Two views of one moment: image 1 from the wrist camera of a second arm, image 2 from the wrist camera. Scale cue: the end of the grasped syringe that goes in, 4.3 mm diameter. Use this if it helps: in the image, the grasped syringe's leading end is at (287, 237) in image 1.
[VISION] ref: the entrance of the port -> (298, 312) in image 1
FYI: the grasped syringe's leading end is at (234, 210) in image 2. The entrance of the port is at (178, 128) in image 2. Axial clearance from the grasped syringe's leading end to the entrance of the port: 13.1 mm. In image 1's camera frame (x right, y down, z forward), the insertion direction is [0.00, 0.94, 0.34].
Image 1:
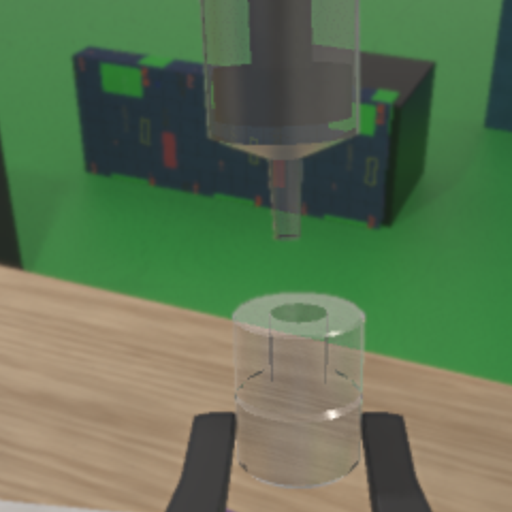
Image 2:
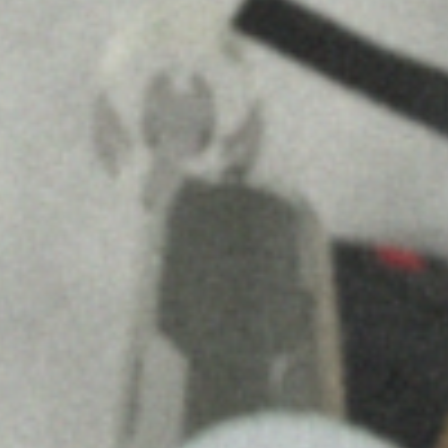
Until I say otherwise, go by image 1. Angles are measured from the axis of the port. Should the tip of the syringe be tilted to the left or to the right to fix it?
The tip should be tilted to the left.

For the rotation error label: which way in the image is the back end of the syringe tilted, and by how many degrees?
Left, 2°
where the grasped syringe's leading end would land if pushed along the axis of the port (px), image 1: (287, 332)

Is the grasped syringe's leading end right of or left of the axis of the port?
left

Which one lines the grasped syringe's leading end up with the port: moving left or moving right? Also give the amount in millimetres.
1.5 mm right

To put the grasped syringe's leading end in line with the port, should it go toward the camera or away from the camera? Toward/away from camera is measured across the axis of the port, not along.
away

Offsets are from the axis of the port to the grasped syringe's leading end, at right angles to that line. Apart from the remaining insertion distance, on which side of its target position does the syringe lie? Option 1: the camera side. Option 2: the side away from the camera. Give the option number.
1
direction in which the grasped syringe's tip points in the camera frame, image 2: [0.02, -0.44, 0.90]
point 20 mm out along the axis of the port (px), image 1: (298, 173)
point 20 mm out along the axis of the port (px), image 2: (174, 185)
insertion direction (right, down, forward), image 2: [0.00, -0.42, 0.91]
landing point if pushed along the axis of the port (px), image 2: (233, 171)
